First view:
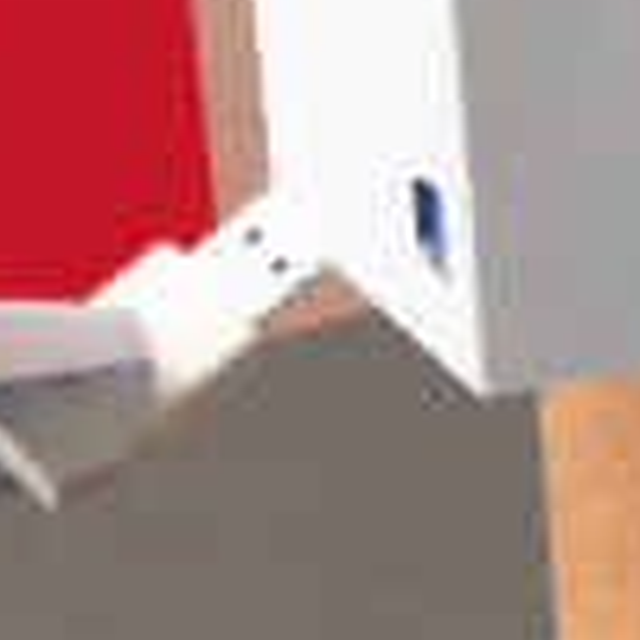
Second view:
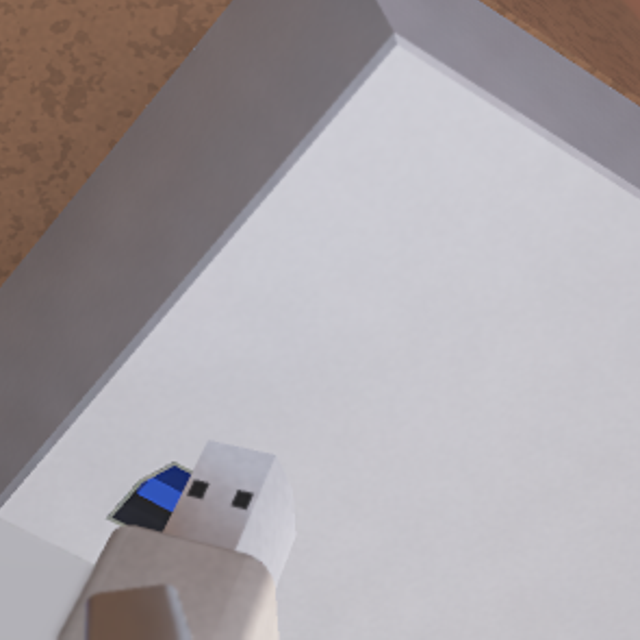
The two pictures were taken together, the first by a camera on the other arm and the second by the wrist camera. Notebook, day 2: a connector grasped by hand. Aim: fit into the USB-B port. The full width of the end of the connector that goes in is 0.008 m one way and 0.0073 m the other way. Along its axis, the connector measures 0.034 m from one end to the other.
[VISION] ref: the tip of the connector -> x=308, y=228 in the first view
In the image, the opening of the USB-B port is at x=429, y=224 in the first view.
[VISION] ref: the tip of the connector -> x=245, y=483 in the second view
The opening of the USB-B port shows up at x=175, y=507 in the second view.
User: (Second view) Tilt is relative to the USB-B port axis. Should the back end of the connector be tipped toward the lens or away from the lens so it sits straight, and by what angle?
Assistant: Away from the lens, 8°

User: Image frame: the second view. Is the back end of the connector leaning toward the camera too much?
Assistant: Yes

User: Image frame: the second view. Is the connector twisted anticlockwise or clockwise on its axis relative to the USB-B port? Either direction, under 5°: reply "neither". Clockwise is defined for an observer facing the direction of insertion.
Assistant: anticlockwise

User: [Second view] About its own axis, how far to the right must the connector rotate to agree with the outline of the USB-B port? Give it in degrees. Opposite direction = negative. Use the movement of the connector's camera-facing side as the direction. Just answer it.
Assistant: 42

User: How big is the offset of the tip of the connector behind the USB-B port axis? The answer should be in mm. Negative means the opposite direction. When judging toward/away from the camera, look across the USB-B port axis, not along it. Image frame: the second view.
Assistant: -9.2

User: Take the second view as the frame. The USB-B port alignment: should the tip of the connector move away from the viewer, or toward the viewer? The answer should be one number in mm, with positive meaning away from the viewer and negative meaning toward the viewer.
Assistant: 9.2
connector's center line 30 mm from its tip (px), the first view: x=58, y=433
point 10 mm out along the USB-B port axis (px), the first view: x=322, y=243
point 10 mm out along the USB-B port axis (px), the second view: x=191, y=605
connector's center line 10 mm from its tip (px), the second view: x=205, y=575
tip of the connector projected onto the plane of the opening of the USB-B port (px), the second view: x=229, y=412
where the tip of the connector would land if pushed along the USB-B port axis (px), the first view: x=389, y=214

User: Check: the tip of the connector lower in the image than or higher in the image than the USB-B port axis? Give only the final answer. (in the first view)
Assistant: higher

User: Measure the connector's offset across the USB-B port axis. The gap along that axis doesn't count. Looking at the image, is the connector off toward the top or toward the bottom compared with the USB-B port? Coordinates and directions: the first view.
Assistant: It's off toward the top of the image.
